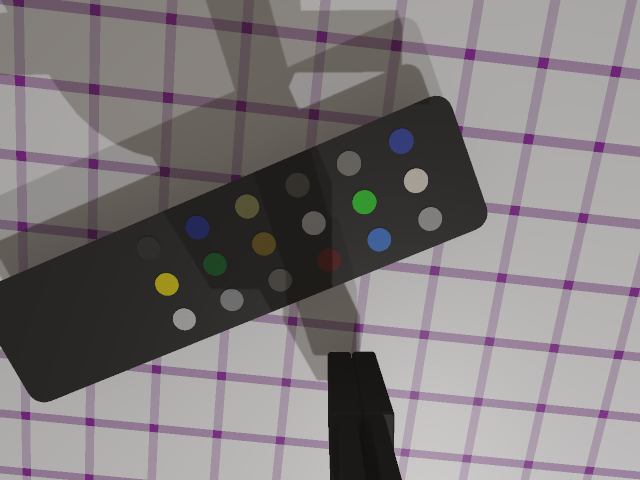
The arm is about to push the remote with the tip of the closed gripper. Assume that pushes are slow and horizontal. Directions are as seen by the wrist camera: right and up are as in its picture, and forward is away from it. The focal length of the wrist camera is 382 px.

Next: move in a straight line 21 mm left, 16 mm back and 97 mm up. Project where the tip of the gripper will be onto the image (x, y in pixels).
[283, 70]

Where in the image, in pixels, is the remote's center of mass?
[233, 253]

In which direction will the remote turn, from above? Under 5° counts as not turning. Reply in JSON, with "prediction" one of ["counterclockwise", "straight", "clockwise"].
{"prediction": "counterclockwise"}

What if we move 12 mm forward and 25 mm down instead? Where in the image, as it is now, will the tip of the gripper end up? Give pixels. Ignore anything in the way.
[348, 443]
